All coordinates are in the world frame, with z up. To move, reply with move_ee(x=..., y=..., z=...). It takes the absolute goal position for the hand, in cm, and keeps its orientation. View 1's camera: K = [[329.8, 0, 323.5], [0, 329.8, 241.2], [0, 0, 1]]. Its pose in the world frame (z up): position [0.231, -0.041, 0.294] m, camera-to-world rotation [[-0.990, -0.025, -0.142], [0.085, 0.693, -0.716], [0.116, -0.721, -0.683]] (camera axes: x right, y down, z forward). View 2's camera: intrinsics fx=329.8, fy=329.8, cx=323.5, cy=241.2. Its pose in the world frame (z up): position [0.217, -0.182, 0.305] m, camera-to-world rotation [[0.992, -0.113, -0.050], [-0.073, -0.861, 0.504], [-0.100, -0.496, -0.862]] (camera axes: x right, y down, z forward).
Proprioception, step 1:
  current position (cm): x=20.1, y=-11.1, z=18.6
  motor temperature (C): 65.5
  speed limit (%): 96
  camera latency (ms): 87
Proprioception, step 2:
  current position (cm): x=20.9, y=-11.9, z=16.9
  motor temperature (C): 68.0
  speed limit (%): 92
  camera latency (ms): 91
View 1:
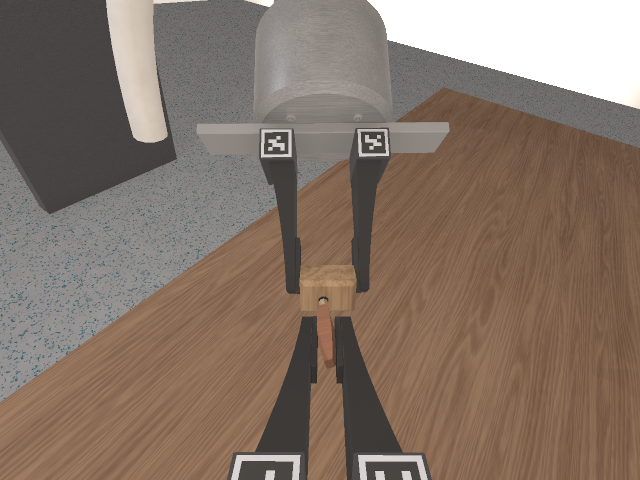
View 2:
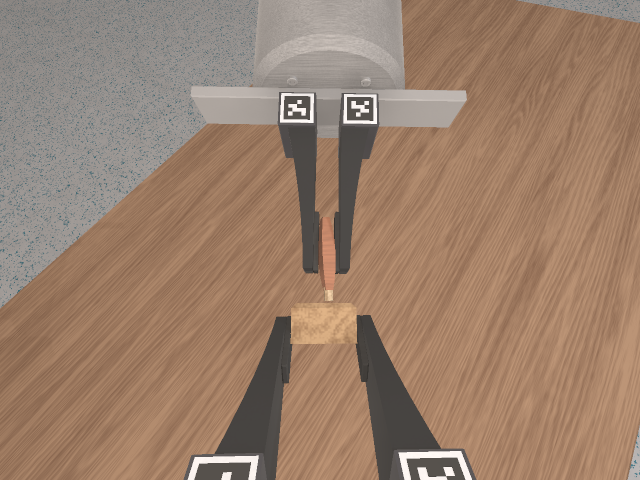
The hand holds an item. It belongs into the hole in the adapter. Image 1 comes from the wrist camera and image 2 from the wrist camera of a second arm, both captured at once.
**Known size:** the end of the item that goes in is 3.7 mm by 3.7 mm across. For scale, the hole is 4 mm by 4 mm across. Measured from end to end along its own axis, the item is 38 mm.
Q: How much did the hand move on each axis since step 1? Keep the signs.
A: x=0.8, y=-0.8, z=-1.7

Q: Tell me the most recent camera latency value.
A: 91 ms

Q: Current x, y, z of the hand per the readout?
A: x=20.9, y=-11.9, z=16.9

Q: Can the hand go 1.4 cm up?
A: move_ee(x=20.9, y=-11.9, z=18.3)
